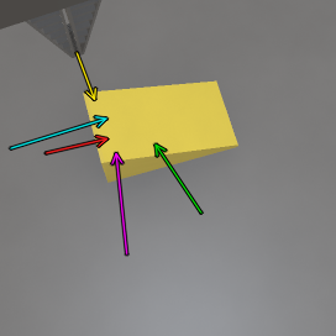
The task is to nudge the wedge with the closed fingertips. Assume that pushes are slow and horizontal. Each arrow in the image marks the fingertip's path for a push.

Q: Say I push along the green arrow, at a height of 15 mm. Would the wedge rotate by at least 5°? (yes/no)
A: no
